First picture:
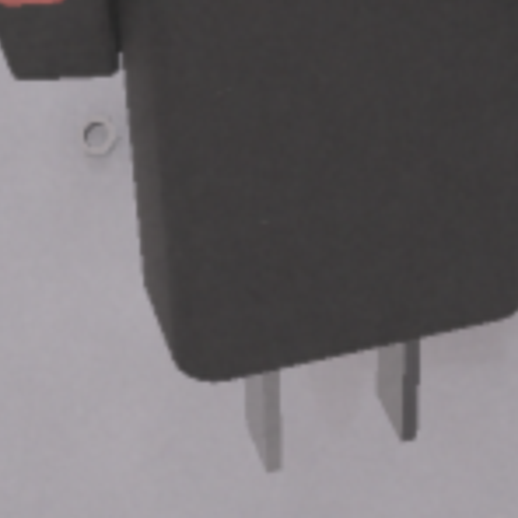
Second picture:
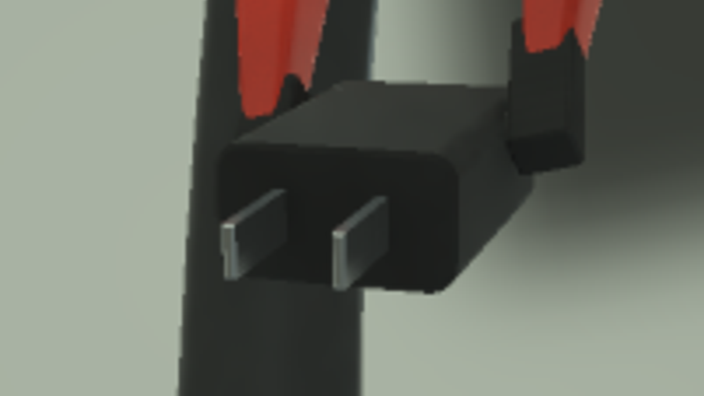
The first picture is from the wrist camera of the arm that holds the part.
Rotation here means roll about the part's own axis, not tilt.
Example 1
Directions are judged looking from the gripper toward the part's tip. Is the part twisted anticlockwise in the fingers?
yes
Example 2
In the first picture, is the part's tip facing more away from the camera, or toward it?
away
